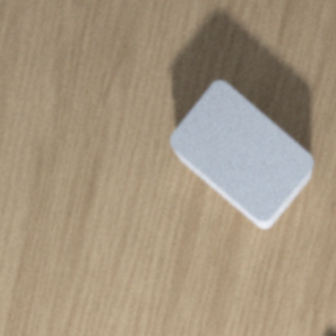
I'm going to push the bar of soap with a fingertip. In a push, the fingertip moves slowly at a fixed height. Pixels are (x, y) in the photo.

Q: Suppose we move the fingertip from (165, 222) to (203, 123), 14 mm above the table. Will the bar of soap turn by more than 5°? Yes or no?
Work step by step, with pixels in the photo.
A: In the photo, it goes mostly up.
The center of mass is at (243, 157).
The push's line passes left of the center of mass.
Pushing up, left of the center of mass, turns it clockwise.
Answer: Yes
